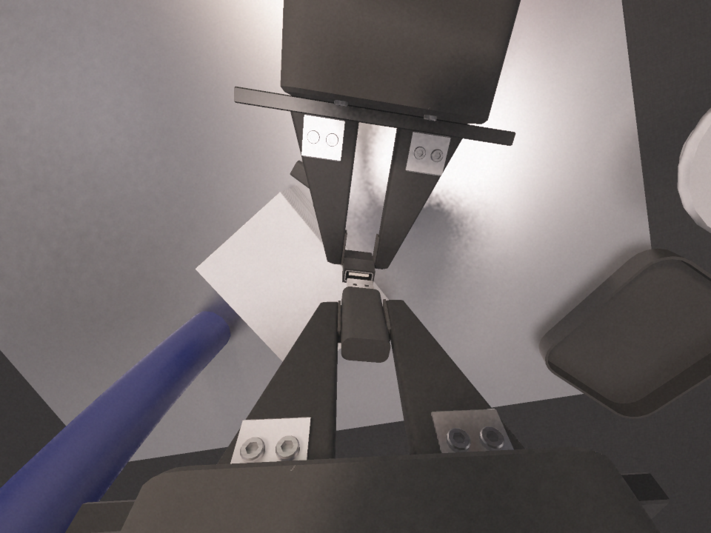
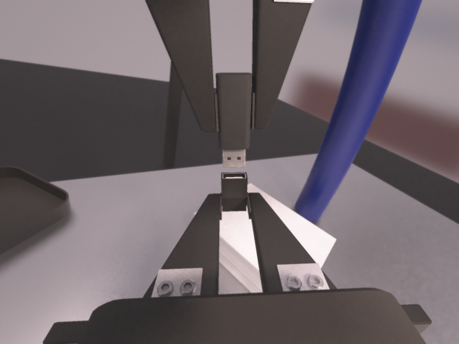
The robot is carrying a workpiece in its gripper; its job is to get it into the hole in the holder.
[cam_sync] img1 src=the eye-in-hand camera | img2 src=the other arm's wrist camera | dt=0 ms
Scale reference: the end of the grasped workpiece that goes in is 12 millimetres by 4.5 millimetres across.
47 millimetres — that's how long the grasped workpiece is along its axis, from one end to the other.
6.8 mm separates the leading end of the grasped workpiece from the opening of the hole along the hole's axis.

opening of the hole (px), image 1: (358, 277)
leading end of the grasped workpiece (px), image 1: (359, 283)
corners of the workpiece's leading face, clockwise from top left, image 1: (347, 277), (373, 280), (371, 289), (346, 286)
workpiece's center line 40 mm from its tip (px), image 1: (364, 337)
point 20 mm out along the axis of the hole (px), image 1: (360, 298)
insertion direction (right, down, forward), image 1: [-0.05, -0.42, 0.90]
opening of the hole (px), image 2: (234, 175)
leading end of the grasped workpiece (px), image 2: (233, 165)
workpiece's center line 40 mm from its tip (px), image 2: (233, 90)
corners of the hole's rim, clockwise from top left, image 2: (223, 173), (244, 173), (245, 177), (223, 178)
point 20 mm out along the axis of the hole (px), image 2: (234, 143)
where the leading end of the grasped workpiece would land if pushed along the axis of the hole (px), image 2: (233, 175)
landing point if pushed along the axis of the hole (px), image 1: (359, 277)
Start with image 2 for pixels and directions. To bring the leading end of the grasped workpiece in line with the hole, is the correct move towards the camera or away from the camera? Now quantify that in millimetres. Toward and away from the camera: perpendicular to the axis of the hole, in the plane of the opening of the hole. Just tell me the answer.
0.0 mm
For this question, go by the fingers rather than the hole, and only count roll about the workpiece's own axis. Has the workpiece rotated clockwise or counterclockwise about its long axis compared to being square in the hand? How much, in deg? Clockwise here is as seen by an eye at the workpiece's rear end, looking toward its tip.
clockwise, 8.7 degrees
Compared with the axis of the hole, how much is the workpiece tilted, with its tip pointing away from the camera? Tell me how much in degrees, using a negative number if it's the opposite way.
+0.1
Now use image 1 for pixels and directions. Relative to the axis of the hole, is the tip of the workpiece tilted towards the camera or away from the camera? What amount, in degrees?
0.0 degrees
